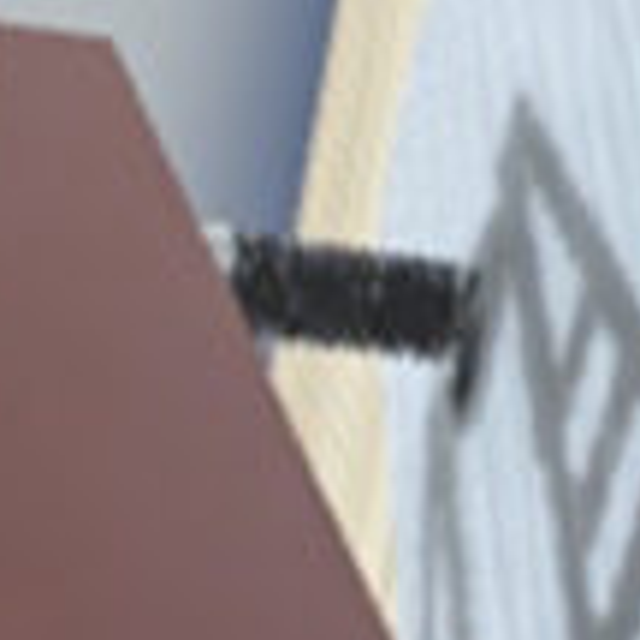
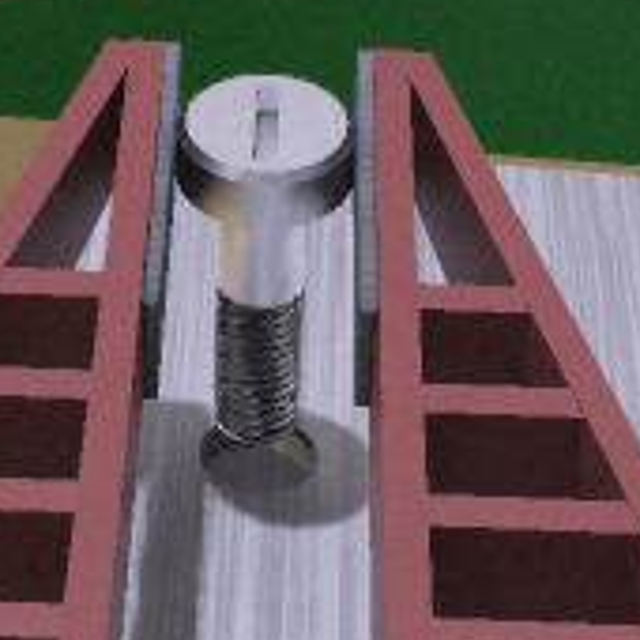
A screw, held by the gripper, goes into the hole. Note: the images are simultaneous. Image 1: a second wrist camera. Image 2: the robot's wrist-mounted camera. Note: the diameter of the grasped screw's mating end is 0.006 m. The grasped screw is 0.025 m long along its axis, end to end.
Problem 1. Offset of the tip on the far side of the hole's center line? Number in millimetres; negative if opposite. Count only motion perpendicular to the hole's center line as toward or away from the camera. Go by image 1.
3
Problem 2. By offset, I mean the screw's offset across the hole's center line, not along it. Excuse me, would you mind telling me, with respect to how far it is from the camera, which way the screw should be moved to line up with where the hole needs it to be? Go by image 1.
Nearer the camera
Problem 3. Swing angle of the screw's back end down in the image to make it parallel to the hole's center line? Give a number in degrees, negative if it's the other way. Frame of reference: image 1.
-4.1
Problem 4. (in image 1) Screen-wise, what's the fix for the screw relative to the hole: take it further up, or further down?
Take it further down on the screen.
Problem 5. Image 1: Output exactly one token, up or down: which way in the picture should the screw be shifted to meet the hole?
down
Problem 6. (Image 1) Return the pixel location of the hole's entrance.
(466, 346)
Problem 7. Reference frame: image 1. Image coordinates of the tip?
(453, 313)
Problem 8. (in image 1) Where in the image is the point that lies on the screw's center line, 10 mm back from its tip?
(267, 287)
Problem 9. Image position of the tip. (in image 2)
(255, 417)
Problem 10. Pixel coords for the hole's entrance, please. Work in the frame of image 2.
(258, 453)
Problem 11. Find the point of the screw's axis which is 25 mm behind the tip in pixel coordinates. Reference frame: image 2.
(266, 126)
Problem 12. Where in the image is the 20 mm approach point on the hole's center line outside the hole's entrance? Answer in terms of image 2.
(280, 211)
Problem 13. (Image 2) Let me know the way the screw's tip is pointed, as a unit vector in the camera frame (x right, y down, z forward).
[-0.03, 0.79, 0.61]
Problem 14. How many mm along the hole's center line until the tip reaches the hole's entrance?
0 mm
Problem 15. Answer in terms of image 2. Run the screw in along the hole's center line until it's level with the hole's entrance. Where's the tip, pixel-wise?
(255, 421)
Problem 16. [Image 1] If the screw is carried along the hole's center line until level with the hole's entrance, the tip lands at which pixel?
(460, 315)
